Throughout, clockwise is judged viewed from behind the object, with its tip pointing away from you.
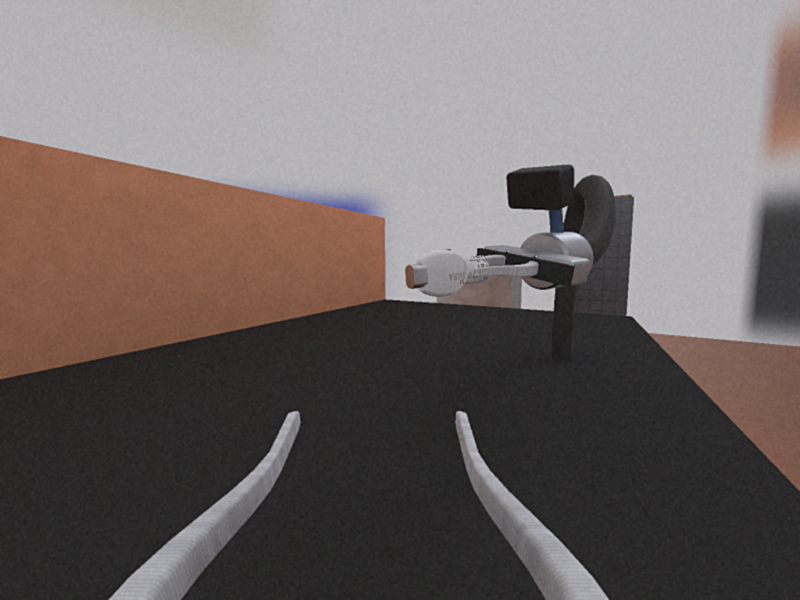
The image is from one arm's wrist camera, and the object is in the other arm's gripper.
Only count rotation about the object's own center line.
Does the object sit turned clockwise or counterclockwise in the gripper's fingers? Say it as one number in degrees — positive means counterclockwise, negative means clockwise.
-11
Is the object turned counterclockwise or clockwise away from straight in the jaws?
clockwise
